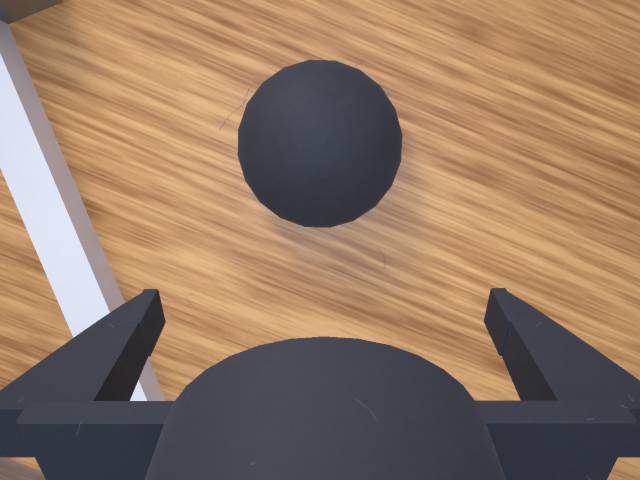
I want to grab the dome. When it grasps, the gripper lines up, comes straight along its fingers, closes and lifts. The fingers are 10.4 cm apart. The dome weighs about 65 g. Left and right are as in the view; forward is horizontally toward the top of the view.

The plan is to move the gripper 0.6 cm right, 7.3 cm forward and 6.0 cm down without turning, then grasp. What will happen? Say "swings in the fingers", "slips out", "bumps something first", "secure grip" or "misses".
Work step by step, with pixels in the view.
Open fingertips: (219, 111) and (457, 109)
Their height above the table: 0.9 cm
Way in: clear.
The fingers overlap it by 3.4 cm from their tips.
Width at the pads: 6.9 cm
Once gripped, the pads press on it about 20° from head-on.
Weight: about 65 g
Center of mass: (319, 143)
The pads can hold that.
Answer: secure grip
